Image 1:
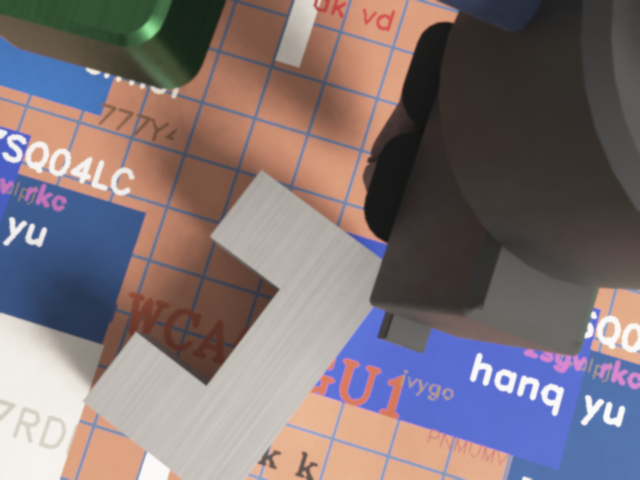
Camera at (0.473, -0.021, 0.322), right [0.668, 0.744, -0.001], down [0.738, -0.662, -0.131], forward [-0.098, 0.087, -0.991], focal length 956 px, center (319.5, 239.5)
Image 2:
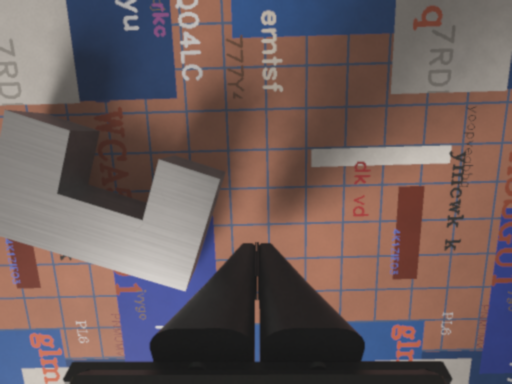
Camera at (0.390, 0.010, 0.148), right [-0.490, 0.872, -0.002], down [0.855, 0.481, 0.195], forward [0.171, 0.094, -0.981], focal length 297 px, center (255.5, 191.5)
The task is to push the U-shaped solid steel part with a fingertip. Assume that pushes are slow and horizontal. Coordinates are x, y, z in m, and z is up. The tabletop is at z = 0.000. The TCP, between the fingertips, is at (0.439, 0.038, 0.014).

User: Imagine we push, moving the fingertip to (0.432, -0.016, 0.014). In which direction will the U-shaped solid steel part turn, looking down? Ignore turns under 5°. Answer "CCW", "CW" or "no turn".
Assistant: CCW

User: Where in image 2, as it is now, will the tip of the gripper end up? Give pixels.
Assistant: (161, 184)

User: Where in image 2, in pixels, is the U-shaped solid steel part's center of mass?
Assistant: (111, 206)

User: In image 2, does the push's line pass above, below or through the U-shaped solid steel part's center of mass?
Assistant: Above it
